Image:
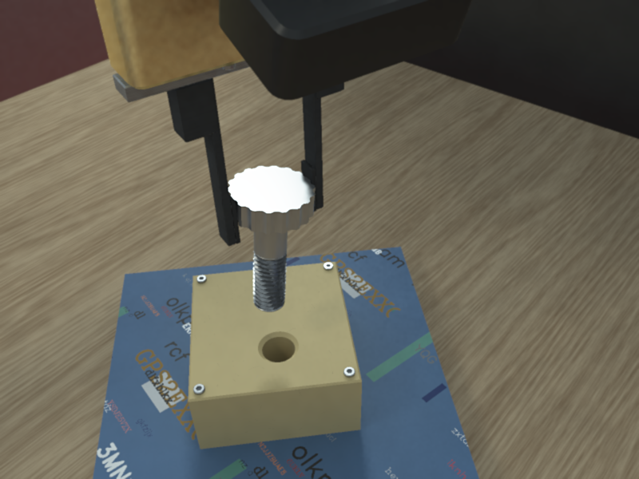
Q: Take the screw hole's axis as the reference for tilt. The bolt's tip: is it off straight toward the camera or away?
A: Toward, by 3°.

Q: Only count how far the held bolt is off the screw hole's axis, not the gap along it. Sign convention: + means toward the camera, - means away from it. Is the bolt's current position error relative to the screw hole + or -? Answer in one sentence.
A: The error is -.

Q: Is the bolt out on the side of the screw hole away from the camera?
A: Yes

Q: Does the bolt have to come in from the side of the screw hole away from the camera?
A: Yes

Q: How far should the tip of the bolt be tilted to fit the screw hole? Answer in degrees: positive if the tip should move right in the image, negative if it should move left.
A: +5°

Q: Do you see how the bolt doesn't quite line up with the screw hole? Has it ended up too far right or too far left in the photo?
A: It's ended up too far left.

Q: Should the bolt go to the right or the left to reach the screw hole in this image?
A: The right
